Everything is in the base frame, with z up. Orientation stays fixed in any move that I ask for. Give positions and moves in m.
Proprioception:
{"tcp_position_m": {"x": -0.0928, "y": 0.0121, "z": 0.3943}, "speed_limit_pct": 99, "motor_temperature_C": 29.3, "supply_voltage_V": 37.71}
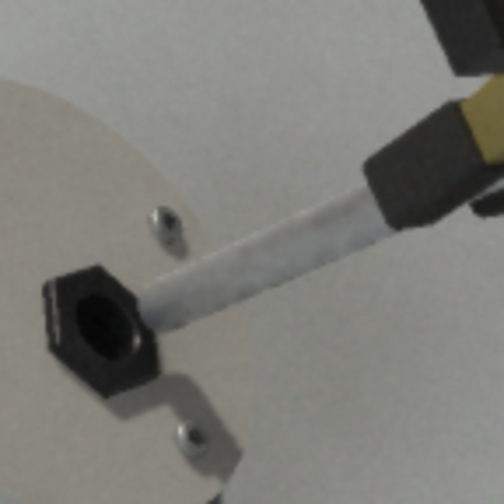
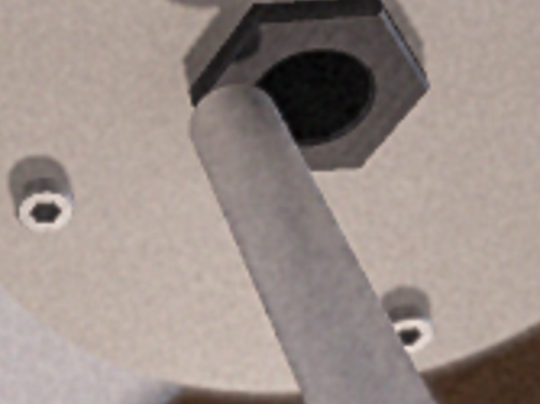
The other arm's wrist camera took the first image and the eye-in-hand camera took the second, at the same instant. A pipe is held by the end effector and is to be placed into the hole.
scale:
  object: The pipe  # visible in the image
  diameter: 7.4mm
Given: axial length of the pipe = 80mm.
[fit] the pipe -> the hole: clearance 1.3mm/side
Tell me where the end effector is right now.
{"x": -0.0928, "y": 0.0121, "z": 0.3943}
